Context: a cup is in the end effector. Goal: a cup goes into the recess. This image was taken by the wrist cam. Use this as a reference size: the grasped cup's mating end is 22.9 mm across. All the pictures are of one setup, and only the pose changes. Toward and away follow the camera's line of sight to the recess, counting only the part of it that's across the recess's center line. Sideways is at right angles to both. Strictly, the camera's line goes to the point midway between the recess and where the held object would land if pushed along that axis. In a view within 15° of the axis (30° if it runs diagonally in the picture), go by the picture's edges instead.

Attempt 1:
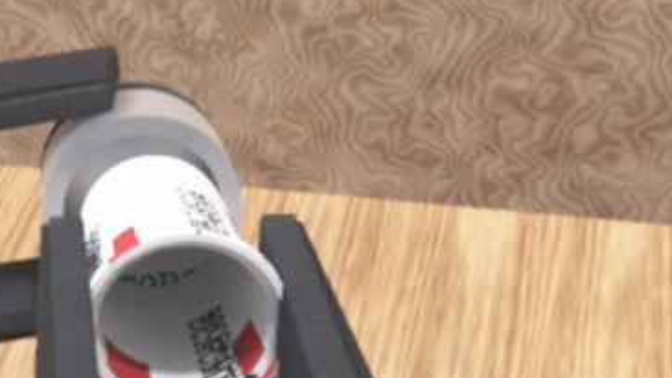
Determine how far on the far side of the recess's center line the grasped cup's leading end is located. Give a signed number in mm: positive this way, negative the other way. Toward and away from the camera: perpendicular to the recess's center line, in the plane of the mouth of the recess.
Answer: -5
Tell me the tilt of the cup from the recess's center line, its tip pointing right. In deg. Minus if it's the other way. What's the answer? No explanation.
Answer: -1
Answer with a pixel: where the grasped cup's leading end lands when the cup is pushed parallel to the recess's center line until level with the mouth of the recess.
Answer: (141, 185)

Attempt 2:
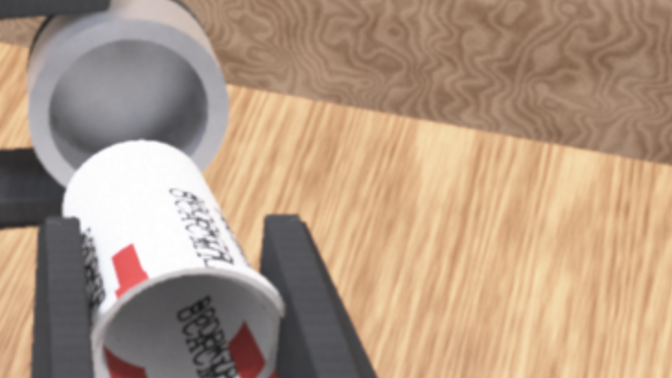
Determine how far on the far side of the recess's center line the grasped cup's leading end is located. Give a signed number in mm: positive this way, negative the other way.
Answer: 6
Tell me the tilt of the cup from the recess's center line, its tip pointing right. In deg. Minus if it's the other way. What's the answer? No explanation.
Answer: -5
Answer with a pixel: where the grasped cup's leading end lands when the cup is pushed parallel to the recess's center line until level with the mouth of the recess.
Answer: (123, 146)

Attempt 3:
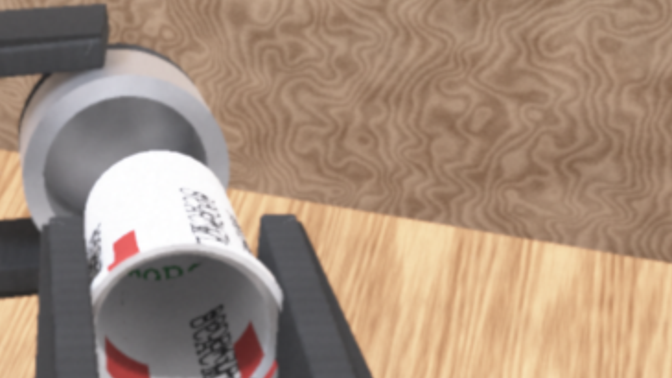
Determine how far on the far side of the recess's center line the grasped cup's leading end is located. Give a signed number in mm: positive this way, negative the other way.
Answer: 4
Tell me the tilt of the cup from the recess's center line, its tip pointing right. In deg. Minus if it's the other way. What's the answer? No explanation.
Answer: 3
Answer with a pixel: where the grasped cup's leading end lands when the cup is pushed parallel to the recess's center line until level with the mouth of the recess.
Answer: (147, 192)

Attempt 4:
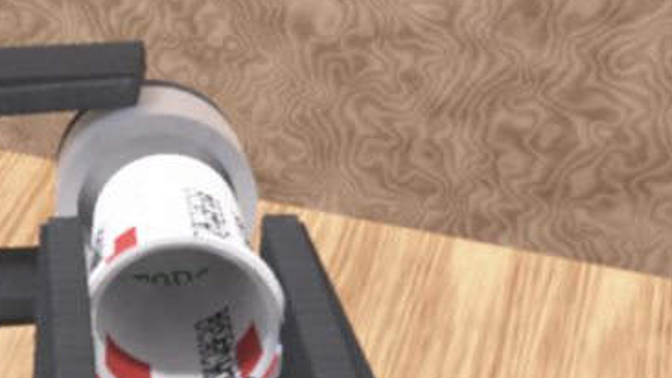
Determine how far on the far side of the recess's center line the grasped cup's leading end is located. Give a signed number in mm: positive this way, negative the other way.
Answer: -4
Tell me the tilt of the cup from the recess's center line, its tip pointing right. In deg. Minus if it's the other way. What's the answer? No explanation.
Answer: 2
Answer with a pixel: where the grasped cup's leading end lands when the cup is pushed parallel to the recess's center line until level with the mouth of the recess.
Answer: (157, 185)

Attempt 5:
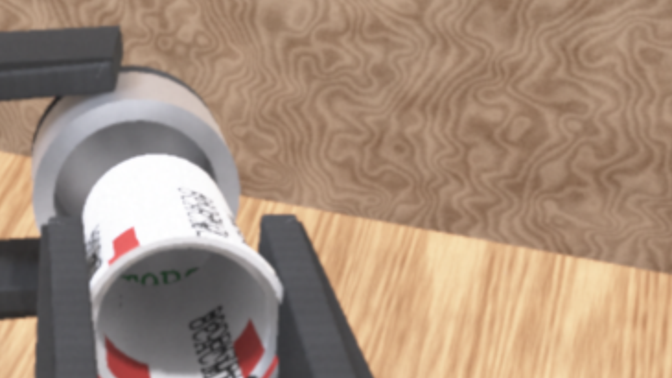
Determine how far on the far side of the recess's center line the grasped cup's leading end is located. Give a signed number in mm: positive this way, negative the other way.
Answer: 1
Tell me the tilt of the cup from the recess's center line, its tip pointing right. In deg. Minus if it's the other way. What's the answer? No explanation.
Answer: 0
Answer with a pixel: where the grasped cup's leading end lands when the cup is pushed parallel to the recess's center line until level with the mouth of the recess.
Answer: (147, 199)

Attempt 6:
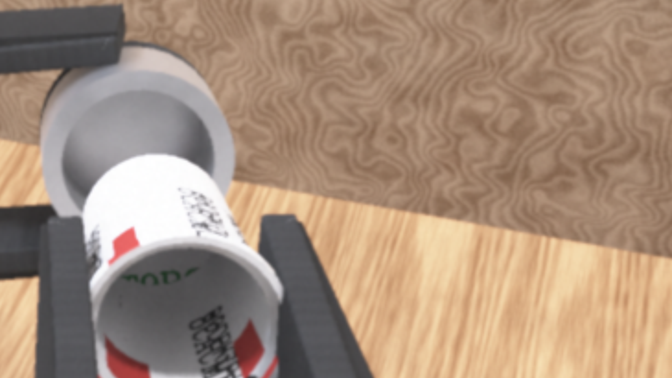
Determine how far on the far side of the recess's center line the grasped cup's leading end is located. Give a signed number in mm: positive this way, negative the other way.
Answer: 0
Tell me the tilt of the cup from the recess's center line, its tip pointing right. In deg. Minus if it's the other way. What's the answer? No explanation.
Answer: 0
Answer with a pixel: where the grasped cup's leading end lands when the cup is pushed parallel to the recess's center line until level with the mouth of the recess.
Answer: (137, 163)
